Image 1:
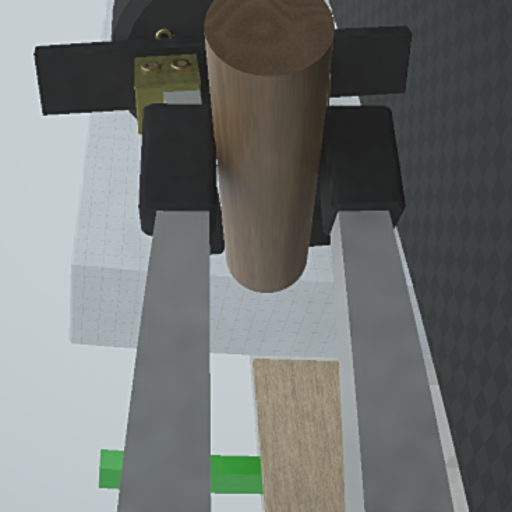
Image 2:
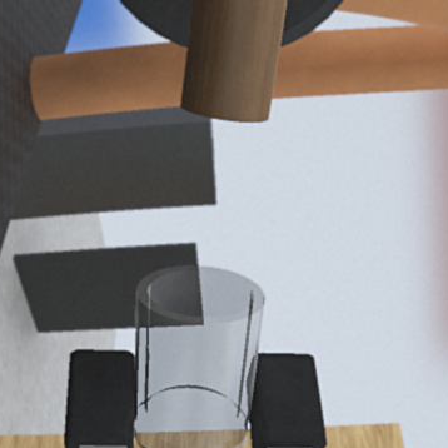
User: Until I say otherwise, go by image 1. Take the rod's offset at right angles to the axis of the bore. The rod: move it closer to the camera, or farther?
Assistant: Farther
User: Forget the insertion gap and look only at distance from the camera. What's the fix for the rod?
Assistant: Move it away from the camera.
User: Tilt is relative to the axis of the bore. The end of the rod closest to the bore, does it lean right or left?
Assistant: It leans right.
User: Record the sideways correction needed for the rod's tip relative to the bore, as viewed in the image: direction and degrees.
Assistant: Left, 4.3°
